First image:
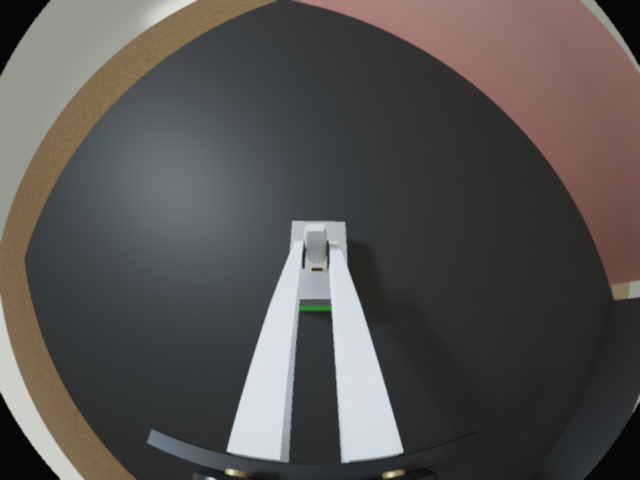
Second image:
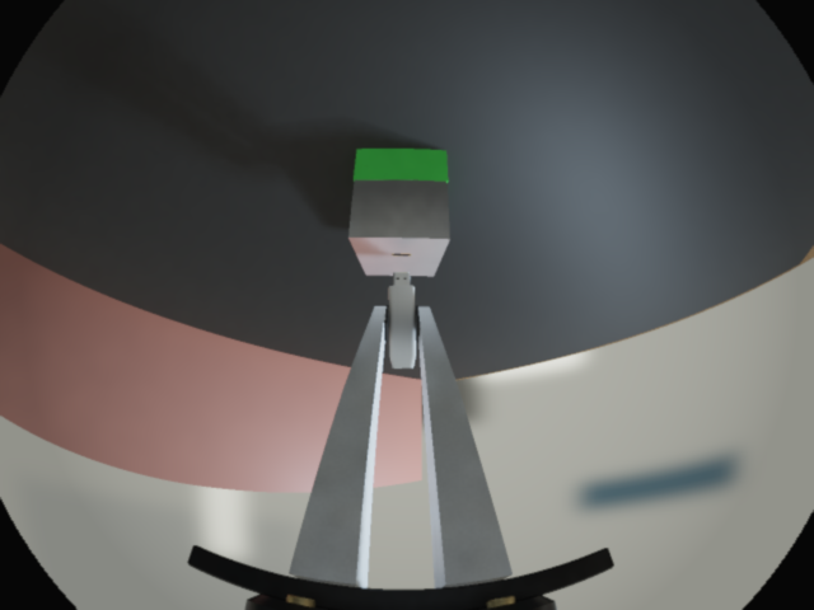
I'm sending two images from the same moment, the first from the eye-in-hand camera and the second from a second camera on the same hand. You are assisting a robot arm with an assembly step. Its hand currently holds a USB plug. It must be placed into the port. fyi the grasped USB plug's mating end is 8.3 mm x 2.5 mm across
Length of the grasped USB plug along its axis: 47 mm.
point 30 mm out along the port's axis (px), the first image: [317, 253]
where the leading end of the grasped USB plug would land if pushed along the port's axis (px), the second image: [401, 255]
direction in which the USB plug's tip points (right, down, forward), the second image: [-0.02, -0.99, 0.13]
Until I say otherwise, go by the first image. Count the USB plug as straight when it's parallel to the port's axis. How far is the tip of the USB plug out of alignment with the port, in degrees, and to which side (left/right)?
2 degrees, right
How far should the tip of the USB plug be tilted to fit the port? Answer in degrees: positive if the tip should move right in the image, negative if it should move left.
-2°
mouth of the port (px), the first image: [316, 269]
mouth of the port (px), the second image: [401, 254]
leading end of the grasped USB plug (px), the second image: [401, 272]
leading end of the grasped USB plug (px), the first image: [316, 263]
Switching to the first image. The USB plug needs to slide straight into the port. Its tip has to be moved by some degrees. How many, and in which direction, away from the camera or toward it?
2 degrees, away from the camera.
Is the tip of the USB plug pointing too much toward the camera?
Yes
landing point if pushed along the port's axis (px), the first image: [316, 267]
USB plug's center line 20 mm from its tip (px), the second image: [402, 312]
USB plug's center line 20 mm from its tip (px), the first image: [316, 250]
